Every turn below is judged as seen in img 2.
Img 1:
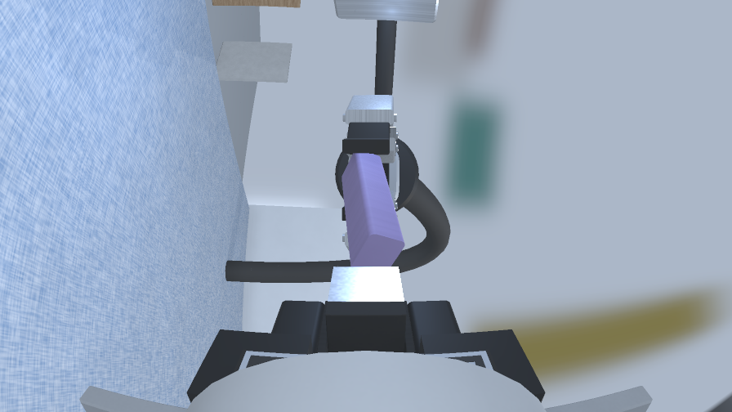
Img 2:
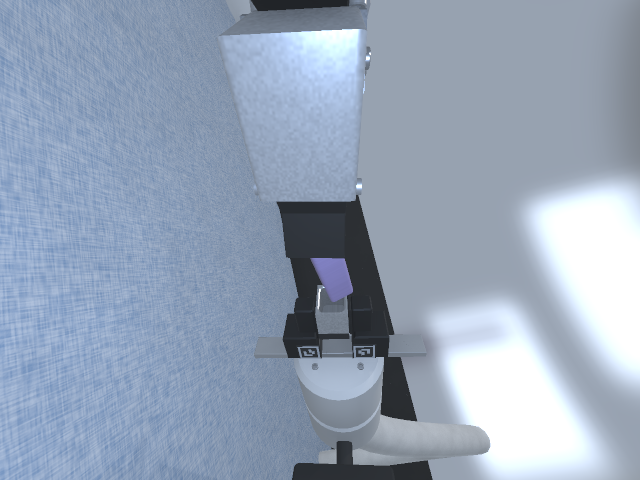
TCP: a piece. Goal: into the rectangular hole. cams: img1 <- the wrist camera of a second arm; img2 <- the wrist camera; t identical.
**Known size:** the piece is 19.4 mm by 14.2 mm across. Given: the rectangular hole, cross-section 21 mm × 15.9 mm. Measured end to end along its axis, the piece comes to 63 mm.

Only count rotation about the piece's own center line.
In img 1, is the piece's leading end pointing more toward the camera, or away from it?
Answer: Toward
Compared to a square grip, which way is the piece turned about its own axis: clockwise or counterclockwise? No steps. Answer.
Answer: Counterclockwise
